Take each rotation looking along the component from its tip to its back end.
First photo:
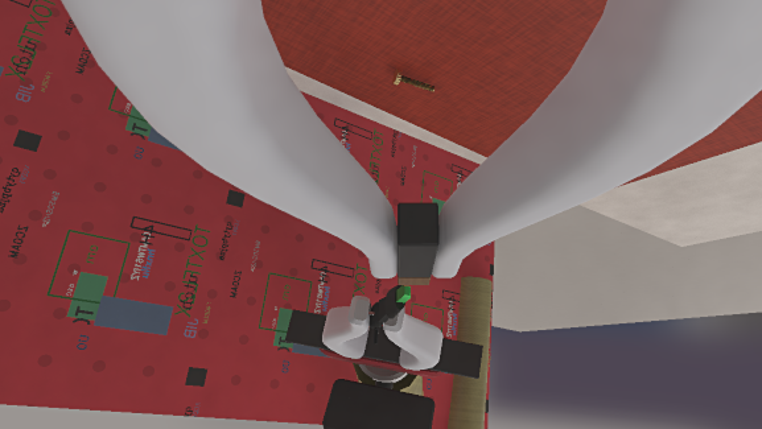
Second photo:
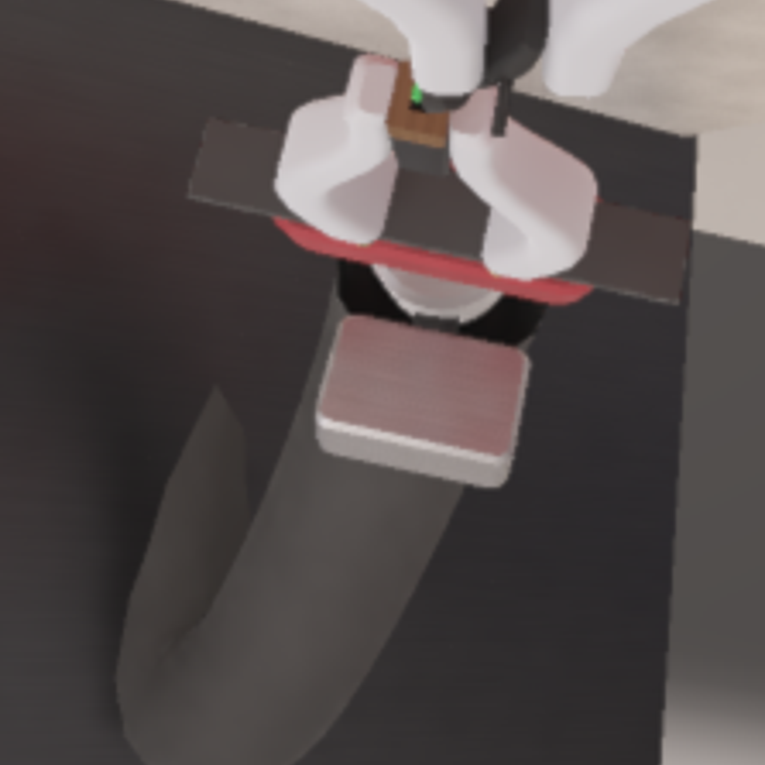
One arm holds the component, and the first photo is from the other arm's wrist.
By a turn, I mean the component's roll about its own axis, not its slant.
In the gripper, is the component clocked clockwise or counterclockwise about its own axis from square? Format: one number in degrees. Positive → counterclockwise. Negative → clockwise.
9

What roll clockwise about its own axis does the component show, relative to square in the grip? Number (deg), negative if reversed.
-9
